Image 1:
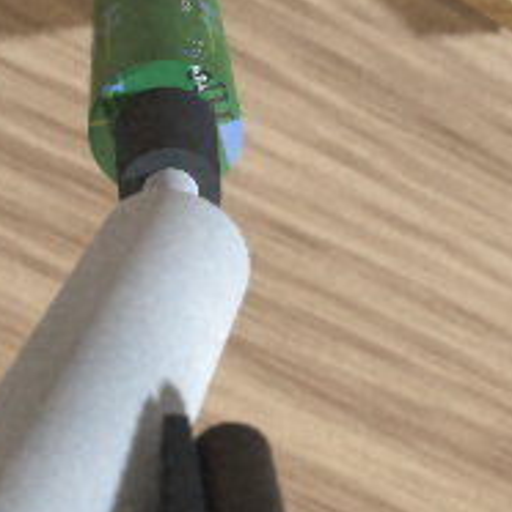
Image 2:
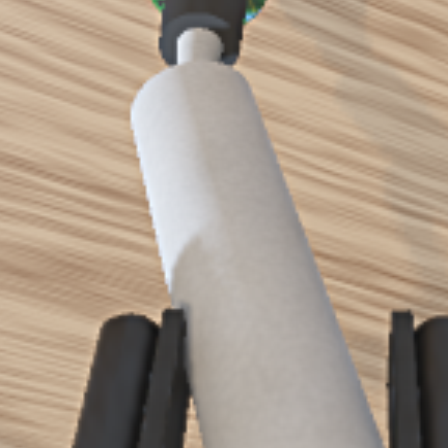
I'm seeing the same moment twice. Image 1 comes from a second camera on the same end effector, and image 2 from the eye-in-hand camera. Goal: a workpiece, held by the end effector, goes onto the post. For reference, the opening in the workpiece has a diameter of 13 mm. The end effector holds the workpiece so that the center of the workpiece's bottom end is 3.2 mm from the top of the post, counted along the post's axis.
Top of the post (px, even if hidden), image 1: [173, 241]
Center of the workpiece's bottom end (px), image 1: [172, 258]
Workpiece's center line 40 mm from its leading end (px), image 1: [50, 495]
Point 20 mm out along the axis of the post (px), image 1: [182, 351]
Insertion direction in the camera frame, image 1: [0.05, -0.39, 0.92]
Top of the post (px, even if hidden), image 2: [193, 94]
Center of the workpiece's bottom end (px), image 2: [192, 108]
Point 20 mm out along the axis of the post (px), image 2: [178, 203]
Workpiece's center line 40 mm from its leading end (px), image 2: [269, 368]
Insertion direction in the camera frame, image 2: [-0.05, -0.56, 0.82]
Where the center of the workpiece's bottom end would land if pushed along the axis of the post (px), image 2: [194, 92]
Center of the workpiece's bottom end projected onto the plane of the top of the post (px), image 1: [171, 243]
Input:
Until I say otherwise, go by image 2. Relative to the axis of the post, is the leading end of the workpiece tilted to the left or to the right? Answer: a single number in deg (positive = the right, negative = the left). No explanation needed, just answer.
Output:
-15
